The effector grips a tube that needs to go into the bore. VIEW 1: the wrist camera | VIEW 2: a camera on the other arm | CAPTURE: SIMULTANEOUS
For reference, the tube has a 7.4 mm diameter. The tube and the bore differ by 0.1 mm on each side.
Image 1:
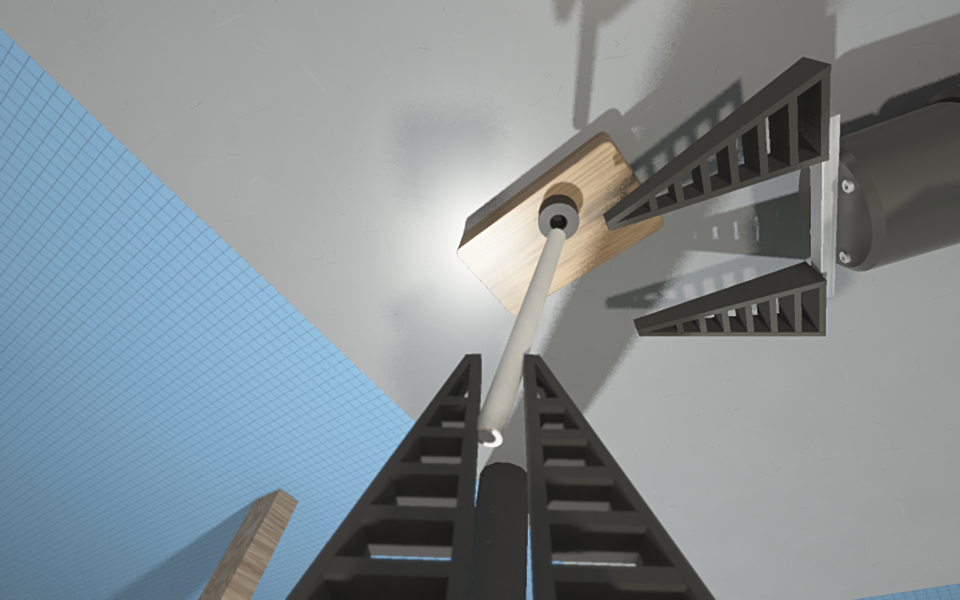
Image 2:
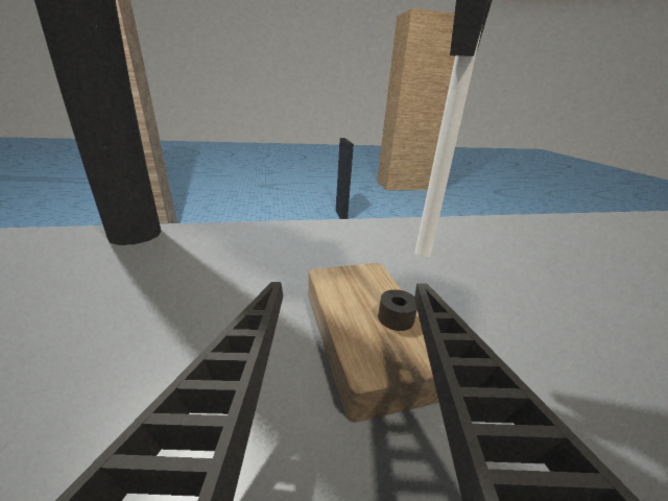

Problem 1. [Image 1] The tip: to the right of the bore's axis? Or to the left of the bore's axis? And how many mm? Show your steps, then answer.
Tip at (556, 236), bore at (558, 222)
Gap along the axis ≈ 29.2 mm
Pushed straight in, it lands at (555, 210)
Its miss has a component of 2.1 px to the left
Scale that way ≈ 2.1 px/mm
Offset = 2.1 / 2.1 = 1.0 mm
Answer: left, 1.0 mm

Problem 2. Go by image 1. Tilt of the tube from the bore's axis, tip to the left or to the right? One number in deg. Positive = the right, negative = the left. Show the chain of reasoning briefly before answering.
Tip at (556, 236)
50 mm back along its center line: (534, 299)
If it were straight, that would be at (559, 300)
The difference has a component of 24.6 px to the left
At about 2.96 px/mm, that's 24.6 / 2.96 = 8.3 mm
Its rear end leans asin(8.3 / 50) = 10° that way, so its tip points to the right
Answer: +10

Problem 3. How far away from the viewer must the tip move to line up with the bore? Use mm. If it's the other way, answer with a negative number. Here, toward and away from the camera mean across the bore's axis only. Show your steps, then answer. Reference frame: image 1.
Image 1: tip at (556, 236), bore at (558, 222)
Image 2: tip at (422, 254), bore at (399, 300)
Let g be the gap along the axis, d the offset away from image 1's camera, and s the offset to the right in image 1
s ≈ -1.0 mm
In image 1 it looks 5.8 mm out along the axis: 0.4 g + 0.91 d = 5.8
In image 2 it looks 24.2 mm out along the axis: 0.81 g - 0.59 s = 24.2
Solving: g = 29.1 mm, d = -6.4 mm
Answer: +6.4
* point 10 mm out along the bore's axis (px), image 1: (559, 231)
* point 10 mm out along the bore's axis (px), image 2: (402, 284)
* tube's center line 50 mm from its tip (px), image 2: (446, 145)
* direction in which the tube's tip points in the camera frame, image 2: [-0.11, 0.94, 0.33]
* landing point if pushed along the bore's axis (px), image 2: (412, 302)
